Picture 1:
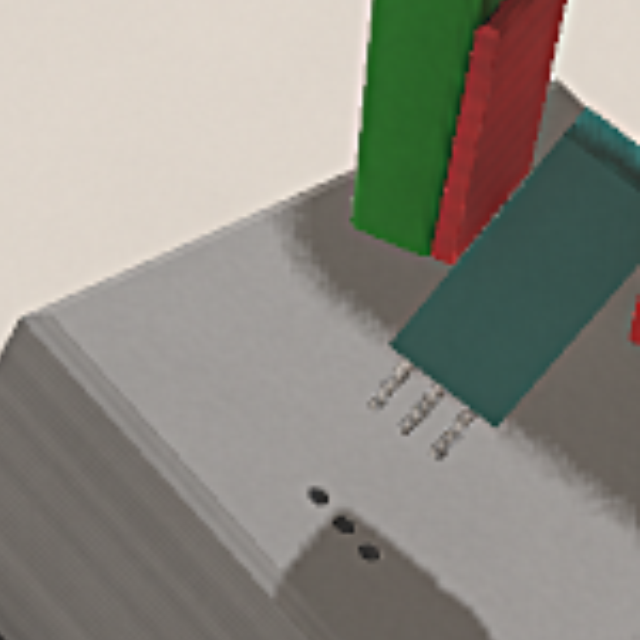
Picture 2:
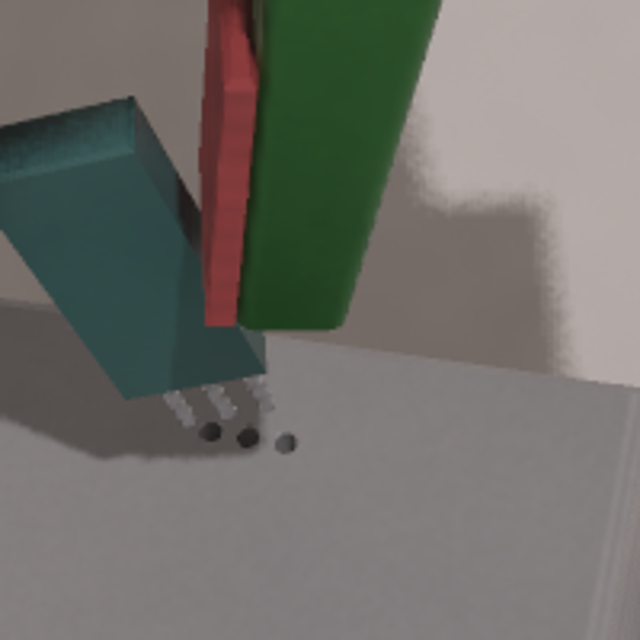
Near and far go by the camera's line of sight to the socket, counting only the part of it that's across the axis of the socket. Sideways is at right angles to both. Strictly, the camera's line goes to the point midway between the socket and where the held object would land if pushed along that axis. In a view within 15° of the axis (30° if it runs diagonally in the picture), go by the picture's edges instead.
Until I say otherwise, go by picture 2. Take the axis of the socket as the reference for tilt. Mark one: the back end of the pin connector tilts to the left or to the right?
left
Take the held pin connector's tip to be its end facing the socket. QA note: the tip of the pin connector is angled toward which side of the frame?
Right
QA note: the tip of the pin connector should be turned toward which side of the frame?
Left
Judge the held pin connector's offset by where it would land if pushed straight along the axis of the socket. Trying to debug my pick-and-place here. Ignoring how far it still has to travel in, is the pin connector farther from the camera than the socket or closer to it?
Closer
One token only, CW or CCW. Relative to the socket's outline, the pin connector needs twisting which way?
CW
